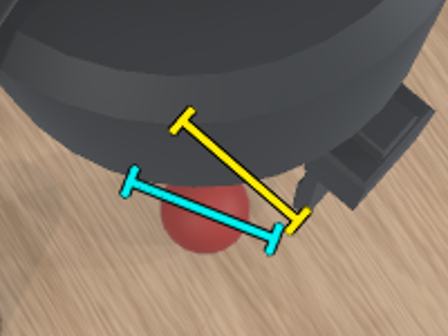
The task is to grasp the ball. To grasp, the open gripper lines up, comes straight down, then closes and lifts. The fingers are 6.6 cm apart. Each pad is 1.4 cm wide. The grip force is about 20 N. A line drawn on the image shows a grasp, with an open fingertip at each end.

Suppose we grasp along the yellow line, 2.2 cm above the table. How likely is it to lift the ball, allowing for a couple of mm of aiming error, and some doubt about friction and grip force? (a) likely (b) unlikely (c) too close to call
b
